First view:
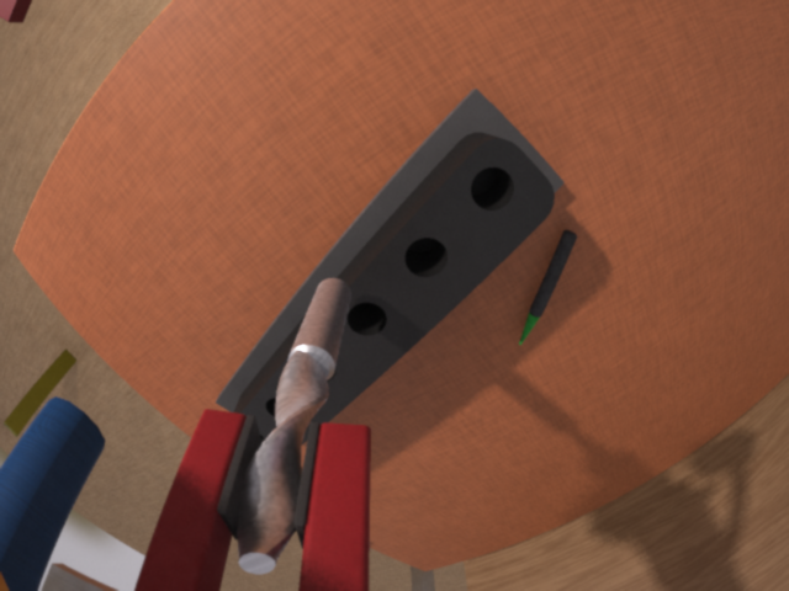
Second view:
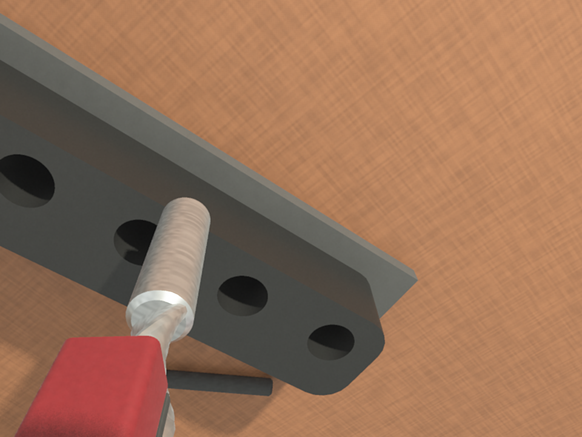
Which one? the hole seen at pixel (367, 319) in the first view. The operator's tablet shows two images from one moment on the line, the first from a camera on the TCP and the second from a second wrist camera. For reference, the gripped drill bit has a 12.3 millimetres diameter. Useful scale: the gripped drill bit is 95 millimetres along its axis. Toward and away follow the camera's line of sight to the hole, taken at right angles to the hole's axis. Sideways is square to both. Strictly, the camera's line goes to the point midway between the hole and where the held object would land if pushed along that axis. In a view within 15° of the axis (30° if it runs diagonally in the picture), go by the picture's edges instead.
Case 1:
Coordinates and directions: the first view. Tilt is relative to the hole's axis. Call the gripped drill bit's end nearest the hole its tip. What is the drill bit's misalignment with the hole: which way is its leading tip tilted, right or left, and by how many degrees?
Right, 2 degrees

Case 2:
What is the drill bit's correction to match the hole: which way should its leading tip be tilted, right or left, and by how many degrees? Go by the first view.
Left, 2 degrees

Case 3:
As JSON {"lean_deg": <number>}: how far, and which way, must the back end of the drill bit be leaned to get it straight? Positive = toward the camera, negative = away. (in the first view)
{"lean_deg": -2}

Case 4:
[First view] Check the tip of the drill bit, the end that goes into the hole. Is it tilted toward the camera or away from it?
Away from it

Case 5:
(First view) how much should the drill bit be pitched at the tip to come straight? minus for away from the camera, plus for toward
+2°

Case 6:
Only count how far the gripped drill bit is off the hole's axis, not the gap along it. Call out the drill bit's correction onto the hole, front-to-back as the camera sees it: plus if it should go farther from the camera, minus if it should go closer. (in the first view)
+14 mm

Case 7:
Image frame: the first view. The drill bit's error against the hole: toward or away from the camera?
Toward

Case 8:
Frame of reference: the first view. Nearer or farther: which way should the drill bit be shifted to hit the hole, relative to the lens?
Farther

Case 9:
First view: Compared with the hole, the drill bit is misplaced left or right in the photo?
Left

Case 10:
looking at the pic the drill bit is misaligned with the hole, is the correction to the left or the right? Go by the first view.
to the right

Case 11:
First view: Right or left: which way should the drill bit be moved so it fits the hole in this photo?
right
